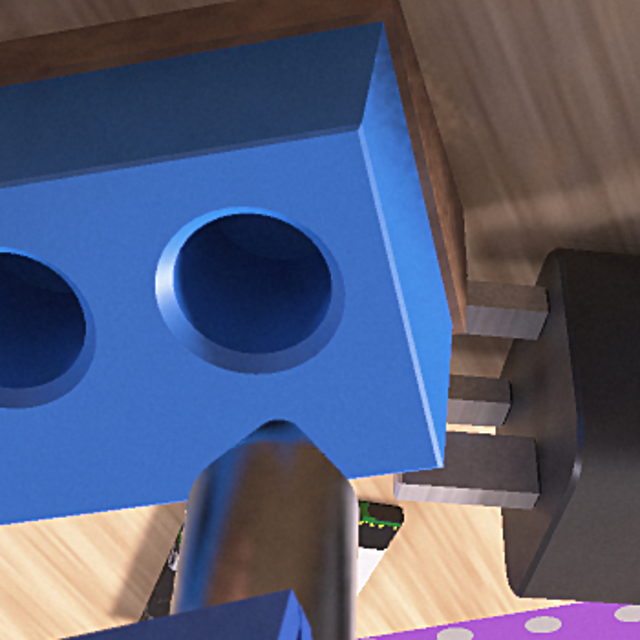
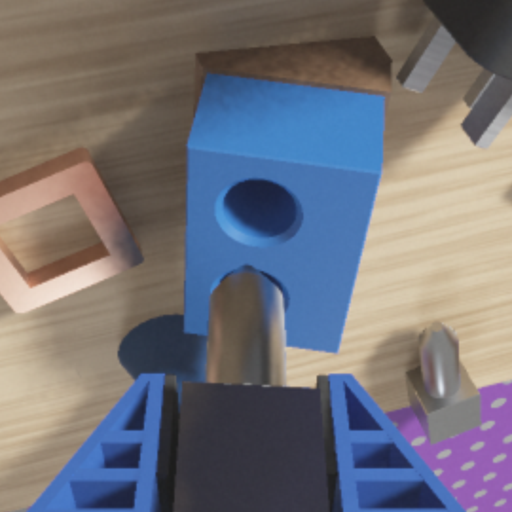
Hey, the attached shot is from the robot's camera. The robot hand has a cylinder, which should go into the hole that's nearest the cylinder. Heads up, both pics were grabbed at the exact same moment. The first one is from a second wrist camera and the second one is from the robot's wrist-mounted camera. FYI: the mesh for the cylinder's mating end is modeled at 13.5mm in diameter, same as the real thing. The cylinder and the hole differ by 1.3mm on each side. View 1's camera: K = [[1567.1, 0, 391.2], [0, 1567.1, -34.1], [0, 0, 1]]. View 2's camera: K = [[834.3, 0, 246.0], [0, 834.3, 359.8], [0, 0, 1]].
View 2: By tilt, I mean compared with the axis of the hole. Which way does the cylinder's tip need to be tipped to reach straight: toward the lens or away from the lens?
Toward the lens, by 3°.
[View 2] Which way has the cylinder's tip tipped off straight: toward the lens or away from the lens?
Away from the lens, by 3°.
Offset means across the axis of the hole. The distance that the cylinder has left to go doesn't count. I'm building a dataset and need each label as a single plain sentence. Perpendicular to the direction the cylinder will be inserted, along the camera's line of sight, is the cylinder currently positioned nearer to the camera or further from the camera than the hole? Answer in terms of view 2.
It is positioned nearer to the camera.
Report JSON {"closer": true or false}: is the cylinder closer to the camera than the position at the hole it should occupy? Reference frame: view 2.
{"closer": true}
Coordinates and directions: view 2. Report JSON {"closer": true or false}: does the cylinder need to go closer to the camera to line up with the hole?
{"closer": false}
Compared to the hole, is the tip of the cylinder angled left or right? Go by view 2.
Left.
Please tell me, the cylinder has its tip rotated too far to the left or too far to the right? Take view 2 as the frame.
Too far to the left.
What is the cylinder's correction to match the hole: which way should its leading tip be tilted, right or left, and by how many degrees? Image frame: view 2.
Right, 7 degrees
